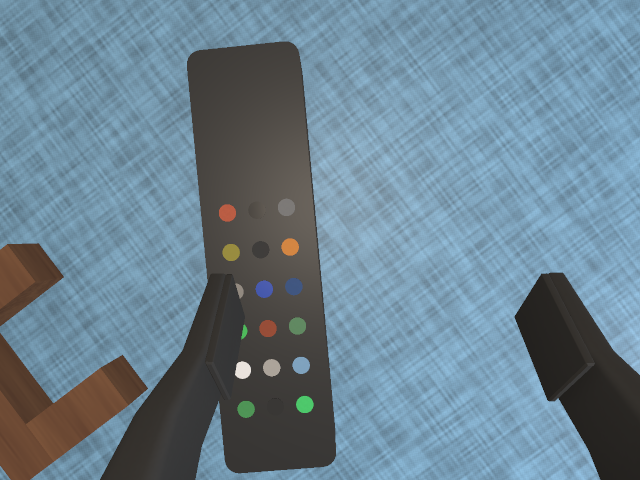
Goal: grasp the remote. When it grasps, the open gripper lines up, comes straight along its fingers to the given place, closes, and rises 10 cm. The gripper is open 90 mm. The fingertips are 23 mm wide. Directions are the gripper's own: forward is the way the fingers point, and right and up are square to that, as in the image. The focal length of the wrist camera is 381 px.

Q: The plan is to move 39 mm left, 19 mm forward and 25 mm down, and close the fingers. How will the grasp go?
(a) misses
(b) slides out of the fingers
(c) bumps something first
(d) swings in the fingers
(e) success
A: e
